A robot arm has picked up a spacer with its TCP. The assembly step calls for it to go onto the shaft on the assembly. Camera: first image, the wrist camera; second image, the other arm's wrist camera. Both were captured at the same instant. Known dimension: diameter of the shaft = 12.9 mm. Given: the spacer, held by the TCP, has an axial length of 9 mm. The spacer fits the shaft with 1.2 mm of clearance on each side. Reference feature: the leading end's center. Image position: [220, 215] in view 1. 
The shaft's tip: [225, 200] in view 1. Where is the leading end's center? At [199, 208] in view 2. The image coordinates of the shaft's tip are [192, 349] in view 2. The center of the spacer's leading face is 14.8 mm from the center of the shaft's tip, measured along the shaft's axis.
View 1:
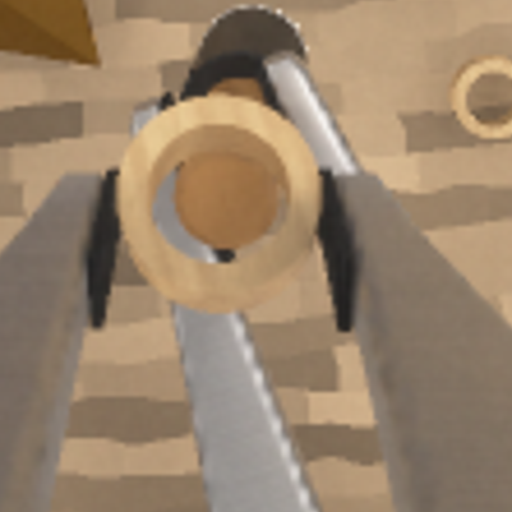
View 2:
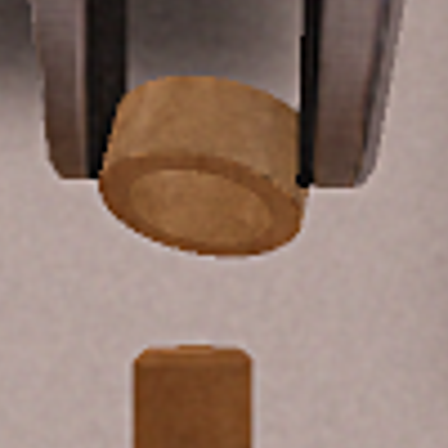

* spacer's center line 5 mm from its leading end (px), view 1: [219, 203]
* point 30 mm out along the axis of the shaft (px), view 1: [211, 270]
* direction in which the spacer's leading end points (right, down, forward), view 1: [0.06, 0.44, 0.90]
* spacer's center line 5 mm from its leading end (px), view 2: [208, 168]
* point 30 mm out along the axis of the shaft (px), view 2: [191, 61]
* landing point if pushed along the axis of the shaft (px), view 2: [199, 348]
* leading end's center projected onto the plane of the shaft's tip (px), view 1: [226, 185]

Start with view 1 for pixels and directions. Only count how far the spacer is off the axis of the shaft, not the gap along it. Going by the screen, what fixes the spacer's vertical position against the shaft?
Bring it lower

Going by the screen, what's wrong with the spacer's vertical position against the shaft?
It's high

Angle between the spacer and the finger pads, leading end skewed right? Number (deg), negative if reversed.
1.0

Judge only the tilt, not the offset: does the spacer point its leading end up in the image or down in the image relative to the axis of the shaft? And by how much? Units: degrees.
30.0 degrees down

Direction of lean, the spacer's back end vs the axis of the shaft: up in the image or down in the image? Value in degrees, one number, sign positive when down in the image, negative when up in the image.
-30.0

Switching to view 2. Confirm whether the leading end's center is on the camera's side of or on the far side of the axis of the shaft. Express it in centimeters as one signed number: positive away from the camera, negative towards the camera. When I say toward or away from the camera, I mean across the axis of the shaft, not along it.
0.2
